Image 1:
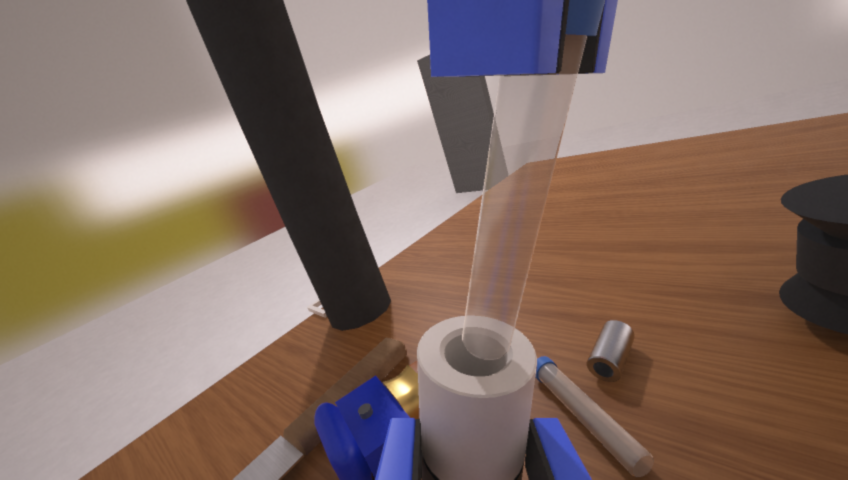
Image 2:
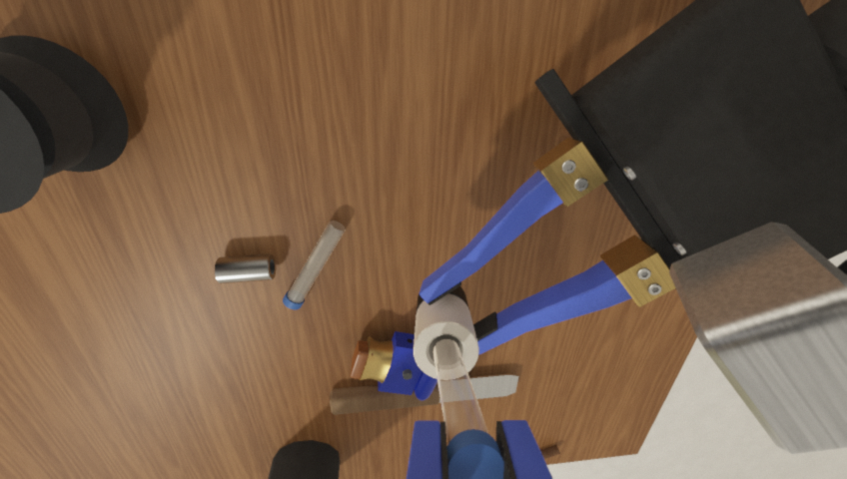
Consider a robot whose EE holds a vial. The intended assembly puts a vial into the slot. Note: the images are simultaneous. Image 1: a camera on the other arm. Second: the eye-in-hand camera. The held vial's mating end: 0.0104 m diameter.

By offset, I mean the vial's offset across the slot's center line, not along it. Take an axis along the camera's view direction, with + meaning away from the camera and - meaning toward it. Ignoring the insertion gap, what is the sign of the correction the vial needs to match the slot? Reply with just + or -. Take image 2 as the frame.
+

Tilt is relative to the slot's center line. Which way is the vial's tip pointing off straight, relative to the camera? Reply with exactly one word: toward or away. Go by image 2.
away

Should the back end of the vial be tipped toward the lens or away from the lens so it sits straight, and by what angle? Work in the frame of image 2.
Away from the lens, 8°

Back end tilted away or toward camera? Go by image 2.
toward

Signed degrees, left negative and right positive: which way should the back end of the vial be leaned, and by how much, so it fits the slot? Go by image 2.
-4°

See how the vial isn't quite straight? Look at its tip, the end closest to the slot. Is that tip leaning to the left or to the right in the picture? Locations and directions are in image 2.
Left

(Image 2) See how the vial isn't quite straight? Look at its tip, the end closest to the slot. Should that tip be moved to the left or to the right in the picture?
Right
